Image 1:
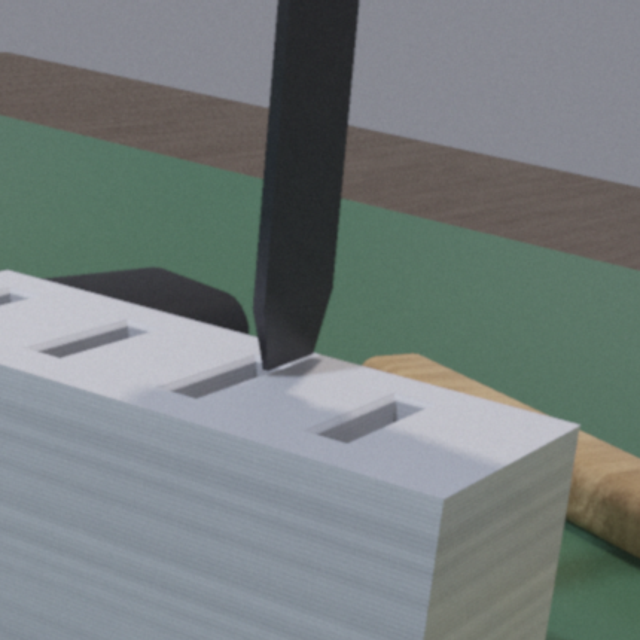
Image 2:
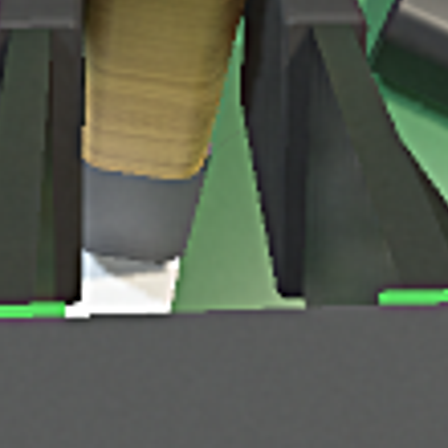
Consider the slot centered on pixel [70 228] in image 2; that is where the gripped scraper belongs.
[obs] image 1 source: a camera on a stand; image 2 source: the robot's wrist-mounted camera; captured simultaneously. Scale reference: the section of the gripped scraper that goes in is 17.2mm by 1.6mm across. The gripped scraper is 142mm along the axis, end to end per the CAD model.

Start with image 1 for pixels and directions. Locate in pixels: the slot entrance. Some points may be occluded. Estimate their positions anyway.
[226, 375]

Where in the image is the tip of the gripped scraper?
[288, 362]

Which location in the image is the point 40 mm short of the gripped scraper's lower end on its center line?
[317, 29]

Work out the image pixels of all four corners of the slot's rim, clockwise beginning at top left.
[164, 387], [256, 356], [285, 364], [194, 396]

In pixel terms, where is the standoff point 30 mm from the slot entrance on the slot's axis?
[253, 124]

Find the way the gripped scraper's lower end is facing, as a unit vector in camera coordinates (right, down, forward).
[-0.07, 0.96, 0.26]

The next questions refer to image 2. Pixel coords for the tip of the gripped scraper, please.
[125, 256]

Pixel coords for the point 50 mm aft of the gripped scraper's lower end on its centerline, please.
[139, 162]

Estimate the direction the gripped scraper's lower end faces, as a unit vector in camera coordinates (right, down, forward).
[-0.13, 0.45, 0.89]

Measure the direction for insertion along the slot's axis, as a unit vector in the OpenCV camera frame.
[-0.12, 0.42, 0.90]

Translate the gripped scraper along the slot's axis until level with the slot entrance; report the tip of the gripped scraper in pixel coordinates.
[125, 257]

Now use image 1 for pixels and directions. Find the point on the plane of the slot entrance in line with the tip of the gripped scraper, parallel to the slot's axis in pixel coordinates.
[287, 367]

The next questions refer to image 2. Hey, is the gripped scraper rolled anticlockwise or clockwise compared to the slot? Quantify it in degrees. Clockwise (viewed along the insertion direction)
Anticlockwise, 2°

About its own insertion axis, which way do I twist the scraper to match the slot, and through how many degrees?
Clockwise, through 2 degrees.

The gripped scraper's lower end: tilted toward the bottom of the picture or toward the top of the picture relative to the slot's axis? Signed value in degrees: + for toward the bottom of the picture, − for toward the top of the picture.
+2

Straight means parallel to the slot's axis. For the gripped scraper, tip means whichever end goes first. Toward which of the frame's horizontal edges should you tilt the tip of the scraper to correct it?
Toward the top edge

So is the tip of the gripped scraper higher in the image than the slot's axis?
No

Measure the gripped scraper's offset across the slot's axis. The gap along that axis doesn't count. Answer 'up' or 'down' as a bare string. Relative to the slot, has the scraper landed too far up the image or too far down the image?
down

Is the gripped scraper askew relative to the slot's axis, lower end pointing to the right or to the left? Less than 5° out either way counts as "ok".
ok

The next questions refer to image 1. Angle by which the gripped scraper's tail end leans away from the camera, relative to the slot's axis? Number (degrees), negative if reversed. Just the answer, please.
+1
